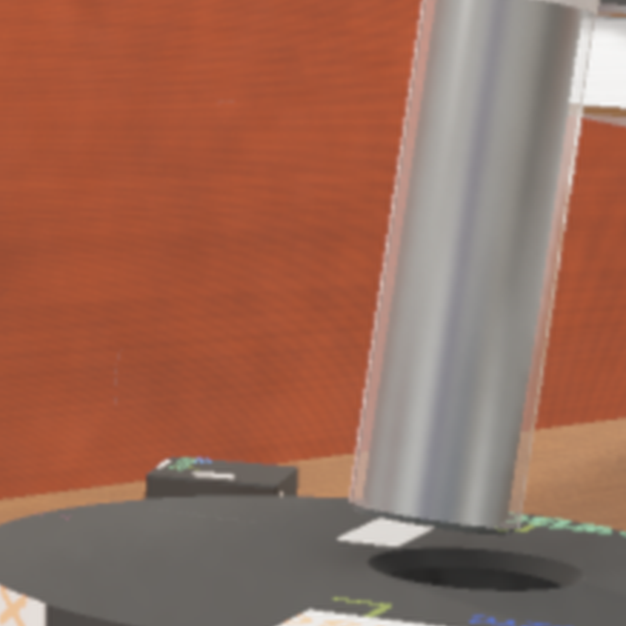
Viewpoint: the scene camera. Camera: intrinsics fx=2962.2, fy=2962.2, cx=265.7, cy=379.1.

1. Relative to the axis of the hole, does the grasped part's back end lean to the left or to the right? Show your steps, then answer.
Tip at (433, 522)
50 mm back along its center line: (494, 104)
If it were straight, that would be at (458, 100)
The difference has a component of 36.6 px to the right
At about 8.54 px/mm, that's 36.6 / 8.54 = 4.3 mm
Its back end leans asin(4.3 / 50) = 5° that way, so its tip points to the left
Answer: right
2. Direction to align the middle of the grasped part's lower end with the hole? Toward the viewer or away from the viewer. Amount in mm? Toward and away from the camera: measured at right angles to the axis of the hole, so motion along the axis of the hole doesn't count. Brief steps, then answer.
Tip at (433, 522), hole at (476, 568)
Gap along the axis ≈ 4.7 mm
Pushed straight in, it lands at (430, 560)
Its miss has a component of 4.8 px away from the viewer
Scale that way ≈ 1.59 px/mm
Offset = 4.8 / 1.59 = 3.0 mm
Answer: 3.0 mm toward
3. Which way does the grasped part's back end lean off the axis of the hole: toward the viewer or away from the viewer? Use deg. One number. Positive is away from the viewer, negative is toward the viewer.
6
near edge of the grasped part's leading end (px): (432, 528)
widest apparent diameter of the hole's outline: 184 px
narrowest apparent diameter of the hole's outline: 35 px
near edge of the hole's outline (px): (476, 586)
